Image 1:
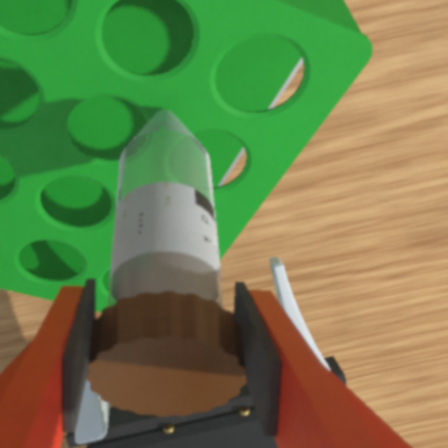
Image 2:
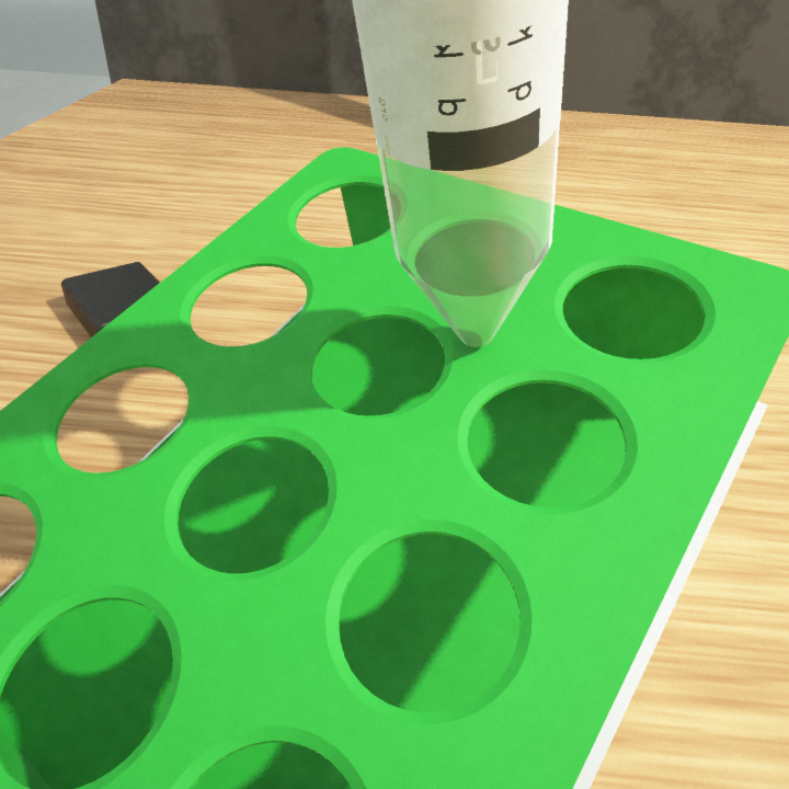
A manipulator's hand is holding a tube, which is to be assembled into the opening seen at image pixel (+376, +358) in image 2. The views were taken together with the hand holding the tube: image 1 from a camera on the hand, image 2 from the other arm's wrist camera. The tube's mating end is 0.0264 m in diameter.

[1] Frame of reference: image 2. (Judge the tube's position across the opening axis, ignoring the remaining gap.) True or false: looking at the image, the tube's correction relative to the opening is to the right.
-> False

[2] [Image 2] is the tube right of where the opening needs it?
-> yes

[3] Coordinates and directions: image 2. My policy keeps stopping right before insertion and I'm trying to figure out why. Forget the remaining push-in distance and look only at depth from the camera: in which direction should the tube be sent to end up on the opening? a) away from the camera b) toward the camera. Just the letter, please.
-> b

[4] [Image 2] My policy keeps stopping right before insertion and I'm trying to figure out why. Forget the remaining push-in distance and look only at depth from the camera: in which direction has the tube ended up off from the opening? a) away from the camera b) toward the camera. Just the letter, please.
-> a
